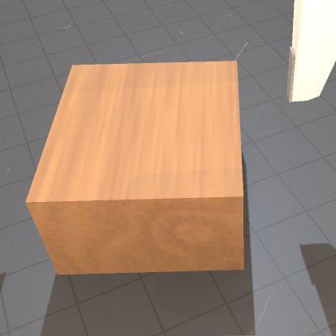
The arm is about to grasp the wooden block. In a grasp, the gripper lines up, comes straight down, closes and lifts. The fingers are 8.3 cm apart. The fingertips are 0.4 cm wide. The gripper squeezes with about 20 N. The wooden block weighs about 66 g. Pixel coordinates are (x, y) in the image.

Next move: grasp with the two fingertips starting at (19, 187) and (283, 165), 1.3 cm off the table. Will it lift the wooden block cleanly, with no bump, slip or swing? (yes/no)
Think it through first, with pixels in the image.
Way in: clear.
The fingers overlap it by 2.0 cm from their tips.
Width at the pads: 5.5 cm
Once gripped, the pads press on it about 5° from head-on.
Weight: about 66 g
Center of mass: (152, 161), 0.4 cm horizontally from the middle of where it's gripped
The pads can hold that.
Answer: yes
